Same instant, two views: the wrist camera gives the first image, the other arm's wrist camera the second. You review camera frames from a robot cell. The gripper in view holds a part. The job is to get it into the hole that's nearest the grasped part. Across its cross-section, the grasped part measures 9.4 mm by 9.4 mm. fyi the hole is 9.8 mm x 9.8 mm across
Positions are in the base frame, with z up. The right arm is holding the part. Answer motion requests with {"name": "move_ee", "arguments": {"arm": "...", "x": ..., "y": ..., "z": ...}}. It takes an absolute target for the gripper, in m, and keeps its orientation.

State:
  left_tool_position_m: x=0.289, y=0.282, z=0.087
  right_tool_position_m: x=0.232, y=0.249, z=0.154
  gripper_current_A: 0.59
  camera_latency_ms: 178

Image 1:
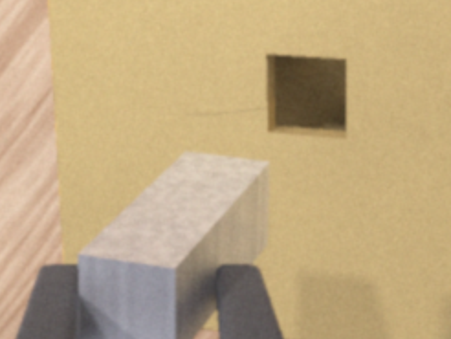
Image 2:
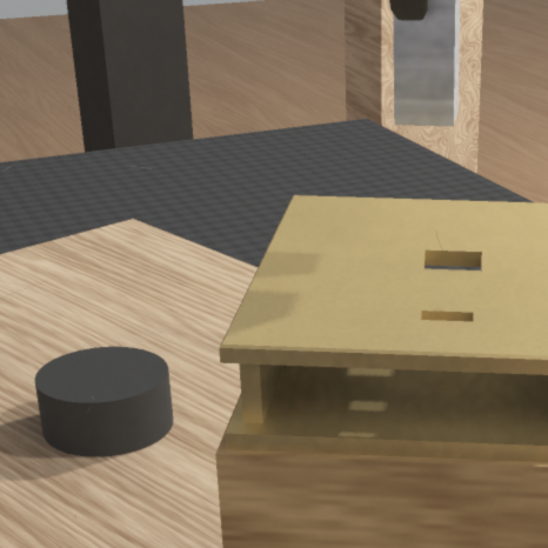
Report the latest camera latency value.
178 ms
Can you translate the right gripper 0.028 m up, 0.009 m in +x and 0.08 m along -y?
{"name": "move_ee", "arguments": {"arm": "right", "x": 0.241, "y": 0.169, "z": 0.182}}
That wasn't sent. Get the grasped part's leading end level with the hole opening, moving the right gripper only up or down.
{"name": "move_ee", "arguments": {"arm": "right", "x": 0.232, "y": 0.249, "z": 0.131}}
